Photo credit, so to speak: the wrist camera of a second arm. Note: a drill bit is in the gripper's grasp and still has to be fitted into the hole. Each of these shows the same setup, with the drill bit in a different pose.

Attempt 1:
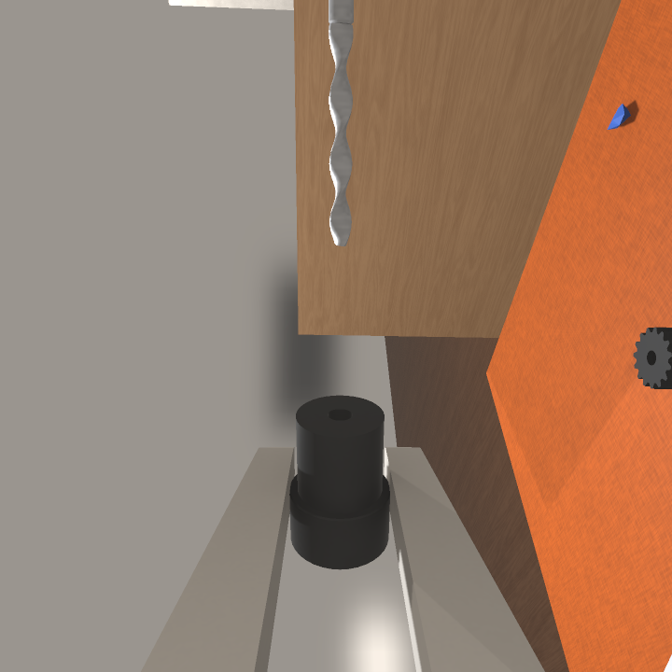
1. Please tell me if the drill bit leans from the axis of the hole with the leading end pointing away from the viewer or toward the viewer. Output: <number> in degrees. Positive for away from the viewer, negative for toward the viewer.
0.0

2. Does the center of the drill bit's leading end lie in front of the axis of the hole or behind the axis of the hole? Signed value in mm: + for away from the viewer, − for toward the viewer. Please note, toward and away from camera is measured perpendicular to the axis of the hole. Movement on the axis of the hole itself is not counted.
0.0

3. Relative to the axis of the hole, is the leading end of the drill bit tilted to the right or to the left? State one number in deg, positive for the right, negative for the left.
0.0

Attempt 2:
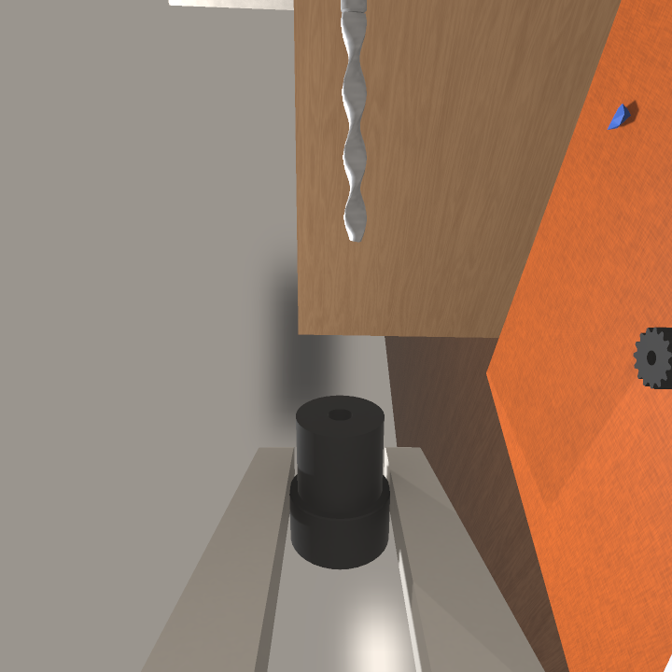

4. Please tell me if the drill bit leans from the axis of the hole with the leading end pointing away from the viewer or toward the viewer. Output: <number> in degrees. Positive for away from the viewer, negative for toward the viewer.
1.3

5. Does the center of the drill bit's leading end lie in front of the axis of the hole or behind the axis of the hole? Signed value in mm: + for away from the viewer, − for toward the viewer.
-1.4

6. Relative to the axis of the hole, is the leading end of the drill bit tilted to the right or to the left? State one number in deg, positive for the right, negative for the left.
1.1

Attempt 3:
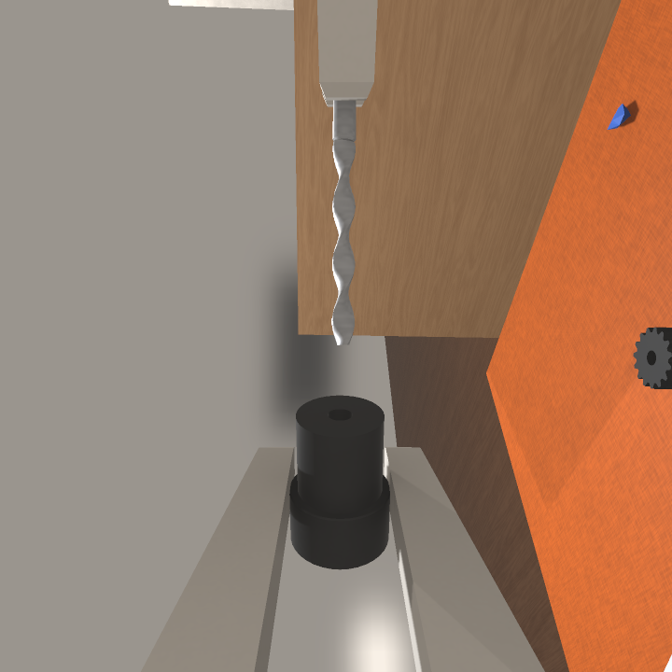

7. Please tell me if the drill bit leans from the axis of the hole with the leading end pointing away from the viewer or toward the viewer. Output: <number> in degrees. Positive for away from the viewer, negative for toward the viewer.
-19.3

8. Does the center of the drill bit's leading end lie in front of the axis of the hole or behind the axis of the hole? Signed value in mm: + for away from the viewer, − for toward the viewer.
-8.5

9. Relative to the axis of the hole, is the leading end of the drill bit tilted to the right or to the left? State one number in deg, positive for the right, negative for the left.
-0.1
